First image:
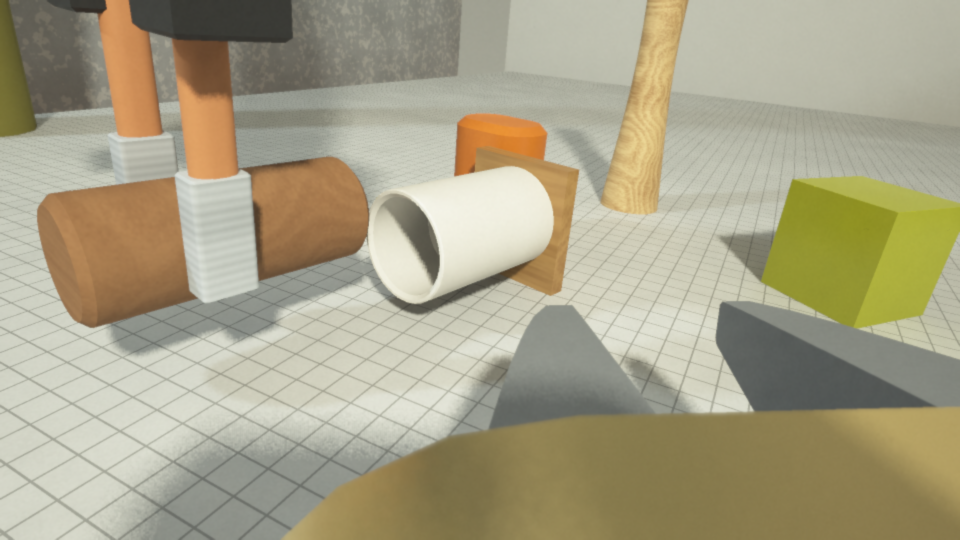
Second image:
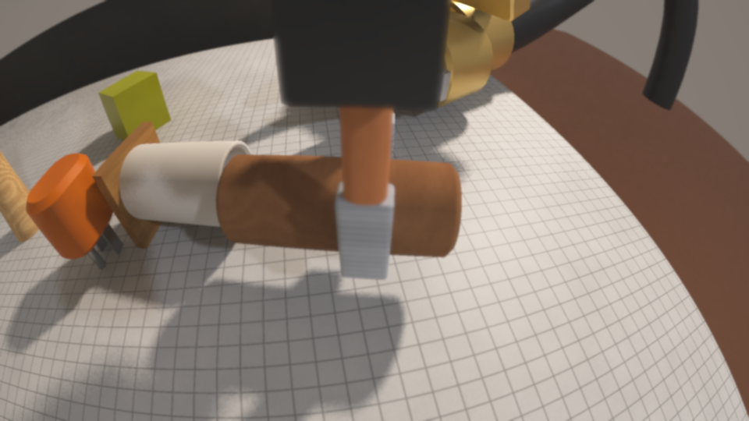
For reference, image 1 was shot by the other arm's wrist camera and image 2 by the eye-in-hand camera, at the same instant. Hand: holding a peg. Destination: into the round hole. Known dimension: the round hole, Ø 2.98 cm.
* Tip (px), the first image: (342, 205)
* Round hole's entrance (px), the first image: (401, 247)
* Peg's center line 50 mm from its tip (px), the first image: (164, 242)
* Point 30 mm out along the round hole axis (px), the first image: (312, 274)
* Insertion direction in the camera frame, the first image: [0.67, -0.25, 0.70]
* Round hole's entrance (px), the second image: (239, 184)
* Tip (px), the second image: (234, 198)
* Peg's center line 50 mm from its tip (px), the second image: (385, 206)
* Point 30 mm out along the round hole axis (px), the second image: (311, 187)
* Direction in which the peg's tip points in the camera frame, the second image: [-1.00, -0.06, 0.02]
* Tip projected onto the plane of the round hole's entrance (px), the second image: (215, 197)
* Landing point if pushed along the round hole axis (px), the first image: (363, 201)

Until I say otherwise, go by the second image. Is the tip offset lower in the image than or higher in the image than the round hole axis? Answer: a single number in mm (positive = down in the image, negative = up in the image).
5.2

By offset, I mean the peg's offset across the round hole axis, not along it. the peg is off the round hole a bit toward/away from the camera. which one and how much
toward, 19.6 mm

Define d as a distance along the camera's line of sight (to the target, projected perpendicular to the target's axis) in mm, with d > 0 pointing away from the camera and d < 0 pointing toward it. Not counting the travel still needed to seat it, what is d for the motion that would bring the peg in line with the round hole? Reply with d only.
19.6

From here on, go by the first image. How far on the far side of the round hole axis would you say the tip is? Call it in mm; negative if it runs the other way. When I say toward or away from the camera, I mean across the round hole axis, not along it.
12.3

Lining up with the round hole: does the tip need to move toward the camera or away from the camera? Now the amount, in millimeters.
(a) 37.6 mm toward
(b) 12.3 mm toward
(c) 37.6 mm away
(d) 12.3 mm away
b
